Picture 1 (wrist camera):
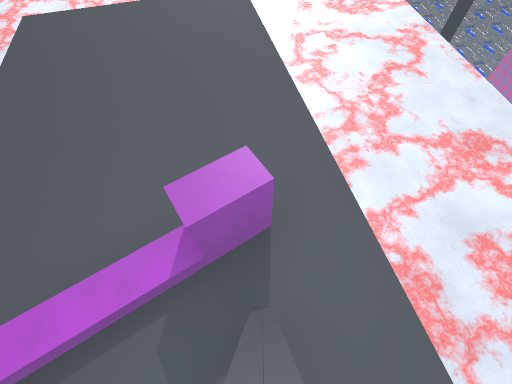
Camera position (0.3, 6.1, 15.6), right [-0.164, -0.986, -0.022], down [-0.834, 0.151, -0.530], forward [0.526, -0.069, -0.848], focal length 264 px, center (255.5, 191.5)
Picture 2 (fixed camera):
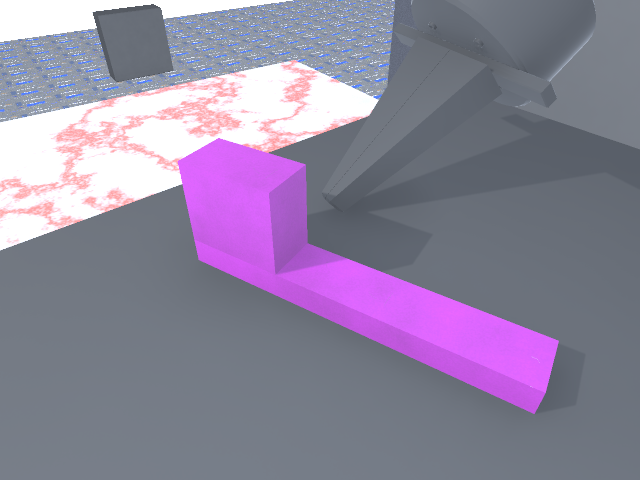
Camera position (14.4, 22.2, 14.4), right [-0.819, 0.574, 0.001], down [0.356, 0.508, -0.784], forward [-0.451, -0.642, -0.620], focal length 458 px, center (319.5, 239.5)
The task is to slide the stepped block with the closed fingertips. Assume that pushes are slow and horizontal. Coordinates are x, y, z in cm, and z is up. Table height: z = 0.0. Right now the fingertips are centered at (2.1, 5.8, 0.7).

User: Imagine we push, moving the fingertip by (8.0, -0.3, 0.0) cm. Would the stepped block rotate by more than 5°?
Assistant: Yes.

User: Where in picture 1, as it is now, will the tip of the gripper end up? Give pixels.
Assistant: (245, 187)
